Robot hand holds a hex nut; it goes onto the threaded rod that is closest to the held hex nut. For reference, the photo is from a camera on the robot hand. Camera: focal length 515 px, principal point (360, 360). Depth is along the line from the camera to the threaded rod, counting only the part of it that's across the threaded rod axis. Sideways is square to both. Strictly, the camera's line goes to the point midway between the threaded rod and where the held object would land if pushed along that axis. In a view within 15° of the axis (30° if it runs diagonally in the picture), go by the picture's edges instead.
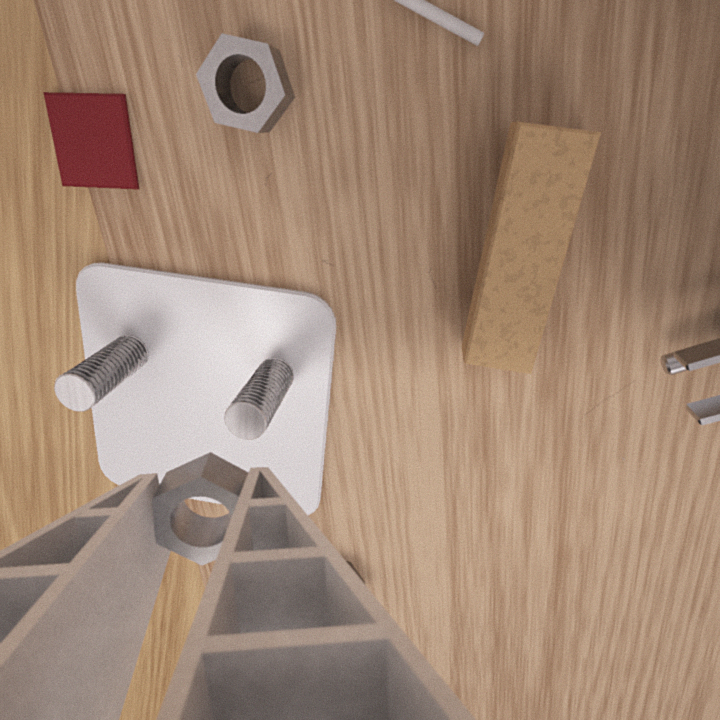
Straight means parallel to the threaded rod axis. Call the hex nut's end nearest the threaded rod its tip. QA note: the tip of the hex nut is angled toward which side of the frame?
Left
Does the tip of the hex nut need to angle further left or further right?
Further right
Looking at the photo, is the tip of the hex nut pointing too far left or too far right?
It's pointing too far left.
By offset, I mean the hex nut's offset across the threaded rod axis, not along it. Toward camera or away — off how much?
3.7 mm away from the camera.
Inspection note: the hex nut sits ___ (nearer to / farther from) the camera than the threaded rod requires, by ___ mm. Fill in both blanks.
Farther from, 3.7 mm
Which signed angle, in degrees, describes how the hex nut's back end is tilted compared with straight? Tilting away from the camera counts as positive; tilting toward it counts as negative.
-10°
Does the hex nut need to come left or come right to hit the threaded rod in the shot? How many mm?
Left, 2.1 mm
